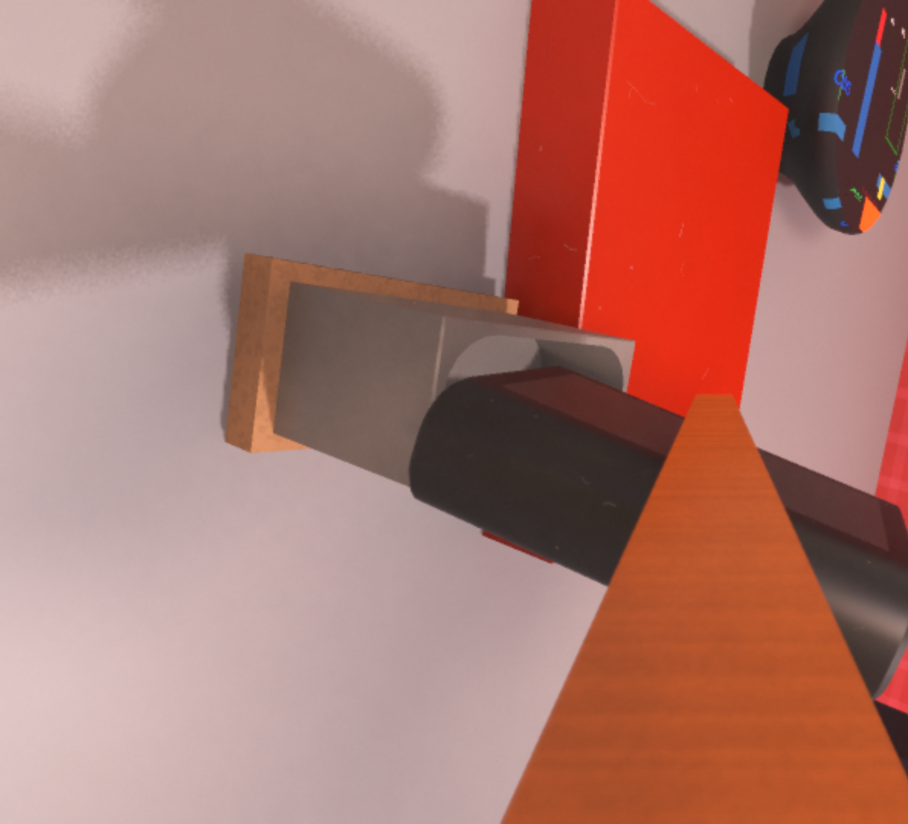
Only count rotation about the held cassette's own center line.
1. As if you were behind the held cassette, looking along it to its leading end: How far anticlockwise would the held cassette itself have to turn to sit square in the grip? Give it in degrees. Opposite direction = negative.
21
